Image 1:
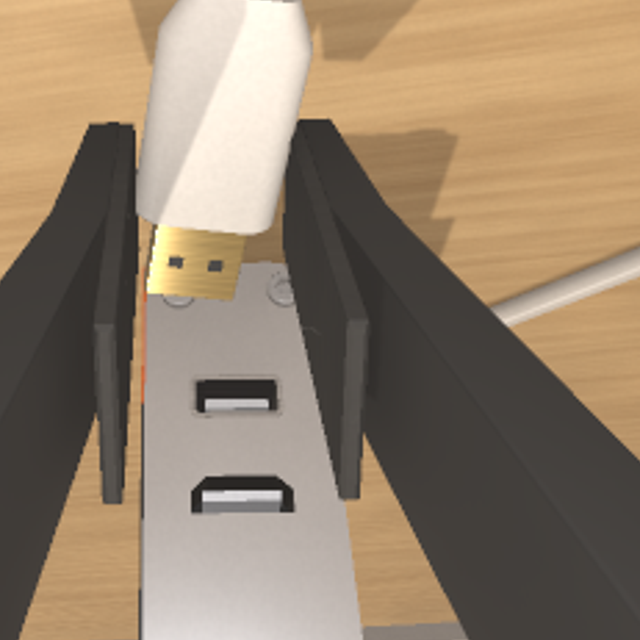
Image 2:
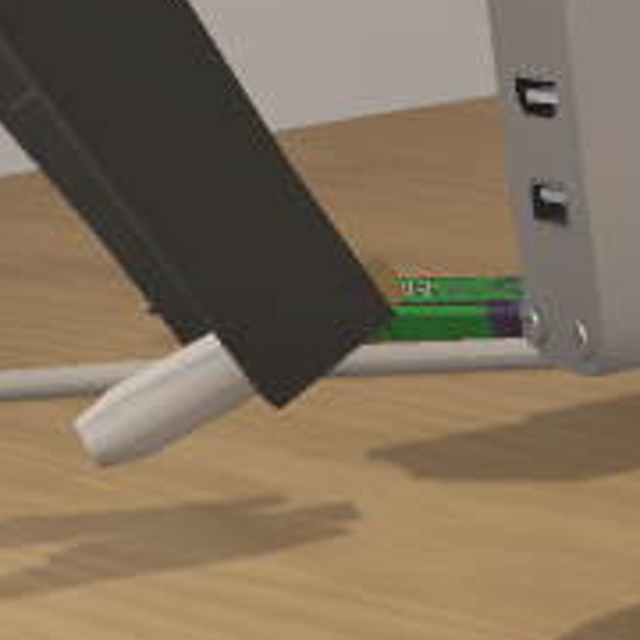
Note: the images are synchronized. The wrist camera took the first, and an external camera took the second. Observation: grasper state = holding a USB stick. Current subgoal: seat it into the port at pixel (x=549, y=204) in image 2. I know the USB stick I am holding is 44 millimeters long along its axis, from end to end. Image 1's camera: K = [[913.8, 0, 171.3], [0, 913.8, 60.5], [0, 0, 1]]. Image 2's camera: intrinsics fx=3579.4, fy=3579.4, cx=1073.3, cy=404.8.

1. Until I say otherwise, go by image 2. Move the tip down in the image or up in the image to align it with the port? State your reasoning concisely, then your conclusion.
Tip at [393, 274], port at [549, 204]
Gap along the axis ≈ 24.8 mm
Pushed straight in, it lands at [573, 244]
Its miss has a component of 43.9 px down in the image
Scale that way ≈ 7.6 px/mm
Offset = 43.9 / 7.6 = 5.8 mm
Answer: up
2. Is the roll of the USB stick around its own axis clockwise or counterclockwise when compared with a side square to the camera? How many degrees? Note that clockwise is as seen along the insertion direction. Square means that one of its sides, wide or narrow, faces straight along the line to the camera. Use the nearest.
clockwise, 12 degrees
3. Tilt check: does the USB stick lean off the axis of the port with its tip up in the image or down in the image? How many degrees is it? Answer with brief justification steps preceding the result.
Tip at [393, 274]
30 mm back along its center line: [184, 391]
If it were straight, that would be at [162, 313]
The difference has a component of 82.0 px down in the image
At about 8.0 px/mm, that's 82.0 / 8.0 = 10.2 mm
Its tail end leans asin(10.2 / 30) = 20° that way, so its tip points up in the image
Answer: up, 20 degrees
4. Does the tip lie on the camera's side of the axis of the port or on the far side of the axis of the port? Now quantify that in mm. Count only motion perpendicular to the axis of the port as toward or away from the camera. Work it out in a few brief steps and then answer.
Image 2: tip at [393, 274], port at [549, 204]
Image 1: tip at [188, 287], port at [236, 395]
Let g be the gap along the axis, d the offset away from image 2's camera, and s the offset downward in image 2
s ≈ 5.8 mm
In image 2 it looks 21.0 mm out along the axis: 0.94 g + 0.35 d = 21.0
In image 1 it looks -7.7 mm across the axis (right is positive): 0.96 d - 0.28 s = -7.7
Solving: g = 24.7 mm, d = -6.3 mm
Answer: camera's side, 6.3 mm
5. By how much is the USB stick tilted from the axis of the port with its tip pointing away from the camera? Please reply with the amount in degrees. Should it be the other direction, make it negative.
-13
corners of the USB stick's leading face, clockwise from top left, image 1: [144, 272], [230, 280], [233, 302], [144, 294]
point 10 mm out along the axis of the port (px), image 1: [238, 367]
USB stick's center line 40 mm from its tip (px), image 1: [240, 18]
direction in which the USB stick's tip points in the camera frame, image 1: [-0.15, 0.89, 0.42]
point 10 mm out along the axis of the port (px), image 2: [478, 215]
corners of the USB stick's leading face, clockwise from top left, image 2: [377, 252], [393, 266], [410, 297], [394, 282]
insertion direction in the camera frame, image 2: [0.86, -0.18, 0.47]
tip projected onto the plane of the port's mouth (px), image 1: [188, 365]
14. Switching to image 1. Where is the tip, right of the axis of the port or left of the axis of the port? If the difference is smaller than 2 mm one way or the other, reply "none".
left
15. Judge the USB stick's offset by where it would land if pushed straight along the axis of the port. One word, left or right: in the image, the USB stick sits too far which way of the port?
left
